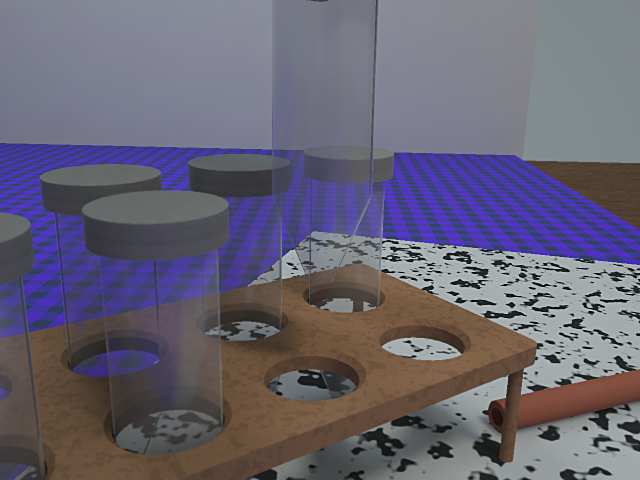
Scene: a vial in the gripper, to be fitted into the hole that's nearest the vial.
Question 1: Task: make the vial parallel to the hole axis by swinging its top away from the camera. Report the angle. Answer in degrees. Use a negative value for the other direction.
-4
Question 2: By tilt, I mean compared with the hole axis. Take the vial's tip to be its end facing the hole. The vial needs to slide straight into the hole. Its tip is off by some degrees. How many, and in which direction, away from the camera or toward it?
4 degrees, toward the camera.
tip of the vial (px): (320, 281)
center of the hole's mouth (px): (311, 372)
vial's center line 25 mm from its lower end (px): (321, 198)
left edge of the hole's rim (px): (264, 371)
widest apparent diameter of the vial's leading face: 24 px
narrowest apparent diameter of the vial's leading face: 7 px
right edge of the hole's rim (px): (359, 372)
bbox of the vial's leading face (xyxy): [308, 278, 332, 284]
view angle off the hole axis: 62°
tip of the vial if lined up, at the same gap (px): (313, 281)
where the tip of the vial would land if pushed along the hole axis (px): (318, 371)
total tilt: 4°
